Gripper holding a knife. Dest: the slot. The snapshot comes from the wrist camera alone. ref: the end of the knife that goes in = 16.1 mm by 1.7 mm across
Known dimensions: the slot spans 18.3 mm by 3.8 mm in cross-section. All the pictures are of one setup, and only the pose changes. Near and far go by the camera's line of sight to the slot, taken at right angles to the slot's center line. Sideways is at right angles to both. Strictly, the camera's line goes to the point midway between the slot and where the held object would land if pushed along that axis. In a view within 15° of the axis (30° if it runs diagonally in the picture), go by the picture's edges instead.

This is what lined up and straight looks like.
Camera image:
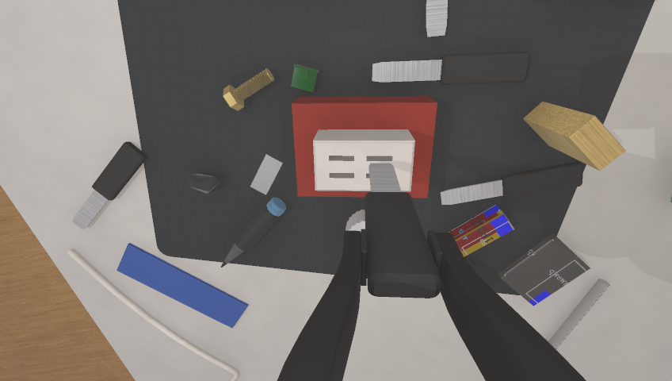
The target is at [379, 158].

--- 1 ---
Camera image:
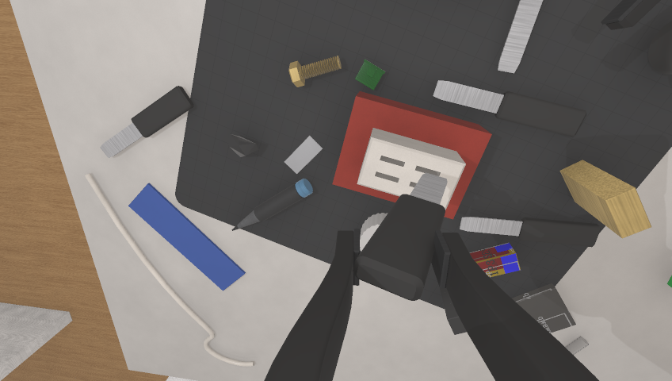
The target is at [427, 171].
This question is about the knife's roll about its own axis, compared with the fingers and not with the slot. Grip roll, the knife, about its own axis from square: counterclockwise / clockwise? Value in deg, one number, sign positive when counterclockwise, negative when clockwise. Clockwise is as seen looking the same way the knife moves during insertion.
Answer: -11.1
